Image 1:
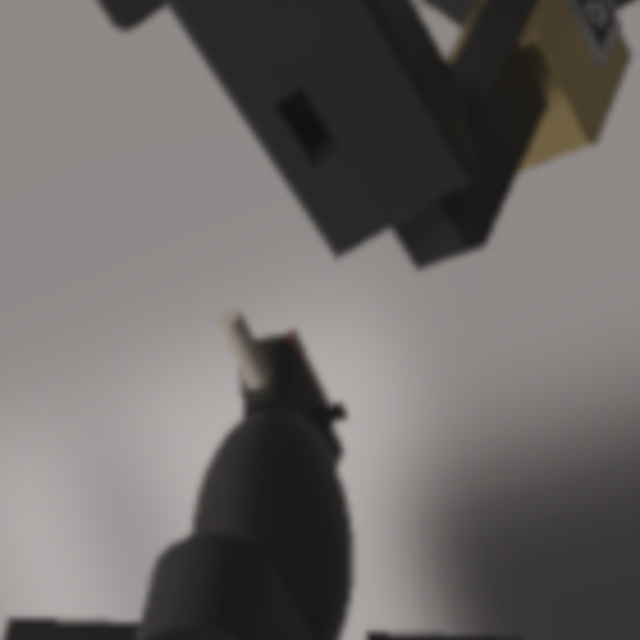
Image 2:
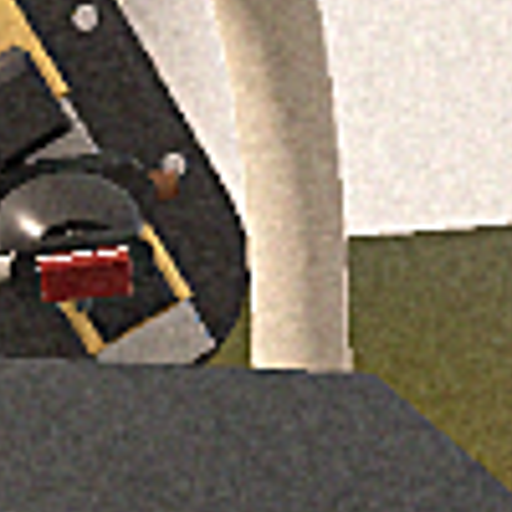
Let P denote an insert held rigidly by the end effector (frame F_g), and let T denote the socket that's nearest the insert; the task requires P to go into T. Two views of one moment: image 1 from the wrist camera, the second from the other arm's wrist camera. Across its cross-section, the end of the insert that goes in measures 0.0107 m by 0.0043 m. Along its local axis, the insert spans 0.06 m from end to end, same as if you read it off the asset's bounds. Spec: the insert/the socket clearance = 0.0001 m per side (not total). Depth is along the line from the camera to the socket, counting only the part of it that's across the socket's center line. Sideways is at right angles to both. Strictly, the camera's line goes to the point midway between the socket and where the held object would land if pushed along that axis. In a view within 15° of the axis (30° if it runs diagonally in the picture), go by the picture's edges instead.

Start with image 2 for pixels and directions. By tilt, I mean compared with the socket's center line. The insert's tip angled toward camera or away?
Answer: away

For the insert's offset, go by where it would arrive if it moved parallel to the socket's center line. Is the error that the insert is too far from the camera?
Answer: No

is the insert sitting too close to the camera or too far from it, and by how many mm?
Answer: too close to the camera, 1.1 mm

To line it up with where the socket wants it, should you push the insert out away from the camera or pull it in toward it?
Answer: Push out

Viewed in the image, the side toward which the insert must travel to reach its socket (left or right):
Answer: Left
